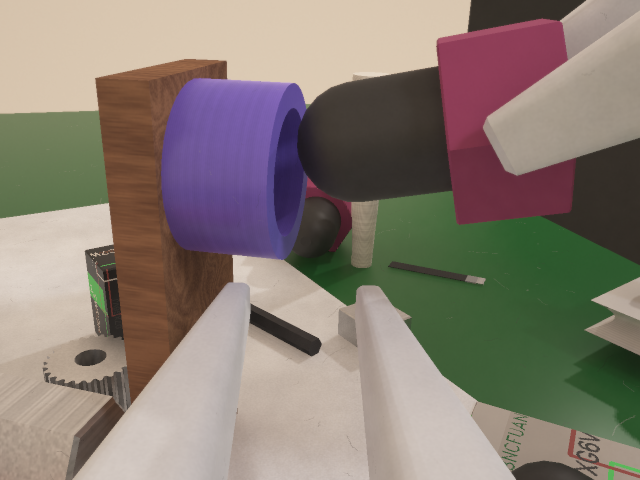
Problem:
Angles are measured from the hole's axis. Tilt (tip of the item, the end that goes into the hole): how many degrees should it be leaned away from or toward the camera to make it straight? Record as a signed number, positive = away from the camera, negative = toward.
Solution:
-2.5°
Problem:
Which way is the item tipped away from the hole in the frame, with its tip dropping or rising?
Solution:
dropping
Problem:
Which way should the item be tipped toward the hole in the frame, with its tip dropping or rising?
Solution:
rising
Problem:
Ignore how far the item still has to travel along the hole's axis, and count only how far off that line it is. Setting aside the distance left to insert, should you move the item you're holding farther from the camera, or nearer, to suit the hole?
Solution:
Farther
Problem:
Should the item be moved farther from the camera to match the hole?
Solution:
Yes
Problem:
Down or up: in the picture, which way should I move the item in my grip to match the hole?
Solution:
down
